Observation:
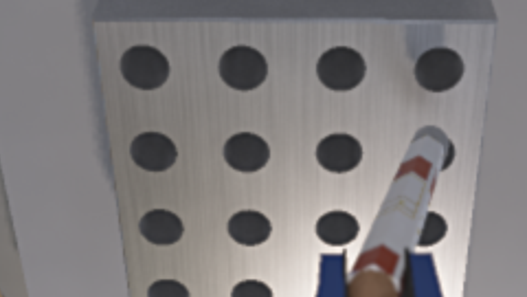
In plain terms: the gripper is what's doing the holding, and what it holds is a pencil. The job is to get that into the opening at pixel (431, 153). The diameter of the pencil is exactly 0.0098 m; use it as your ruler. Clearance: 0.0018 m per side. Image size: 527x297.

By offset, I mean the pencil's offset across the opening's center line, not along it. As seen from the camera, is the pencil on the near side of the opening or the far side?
near

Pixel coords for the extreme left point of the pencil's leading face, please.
[416, 145]

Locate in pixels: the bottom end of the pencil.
[430, 142]

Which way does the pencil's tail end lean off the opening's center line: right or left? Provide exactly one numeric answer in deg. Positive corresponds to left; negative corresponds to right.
7

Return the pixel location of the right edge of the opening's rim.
[455, 149]

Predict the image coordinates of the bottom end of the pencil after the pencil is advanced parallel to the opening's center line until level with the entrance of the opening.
[426, 118]

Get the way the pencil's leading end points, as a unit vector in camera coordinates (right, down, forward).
[0.19, -0.32, 0.93]

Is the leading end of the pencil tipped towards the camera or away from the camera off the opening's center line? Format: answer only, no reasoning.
Away

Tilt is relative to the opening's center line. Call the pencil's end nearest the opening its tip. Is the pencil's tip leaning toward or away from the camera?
It's leaning away from the camera.

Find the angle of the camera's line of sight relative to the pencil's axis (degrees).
14 deg
